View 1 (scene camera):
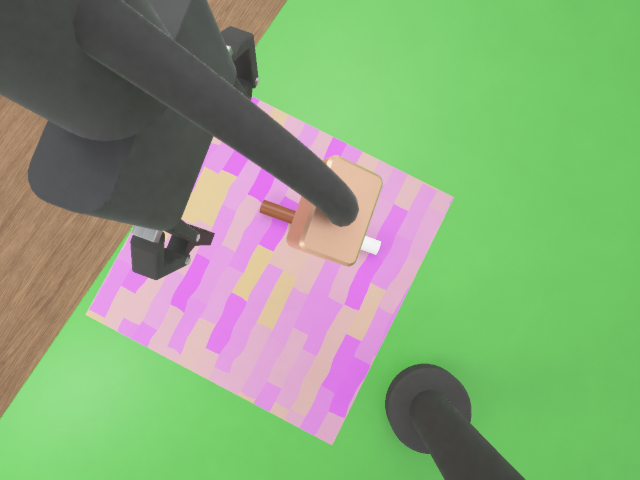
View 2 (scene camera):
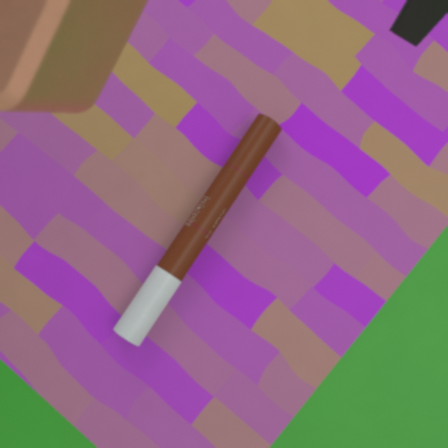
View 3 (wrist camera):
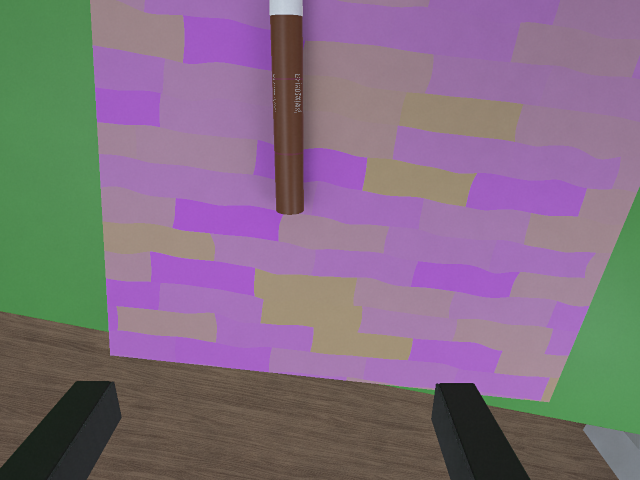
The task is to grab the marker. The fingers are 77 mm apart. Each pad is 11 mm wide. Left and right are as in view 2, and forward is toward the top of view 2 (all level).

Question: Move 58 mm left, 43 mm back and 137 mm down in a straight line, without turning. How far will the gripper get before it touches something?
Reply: All the way
